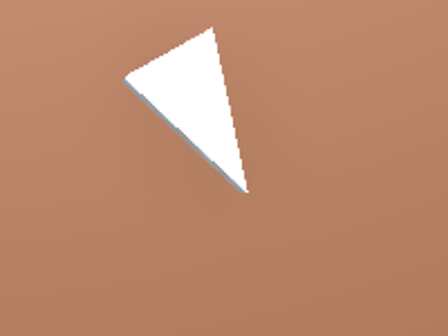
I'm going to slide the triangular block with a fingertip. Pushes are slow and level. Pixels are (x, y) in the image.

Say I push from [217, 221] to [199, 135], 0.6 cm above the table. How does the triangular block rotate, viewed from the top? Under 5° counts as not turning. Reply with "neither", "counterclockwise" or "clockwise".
counterclockwise
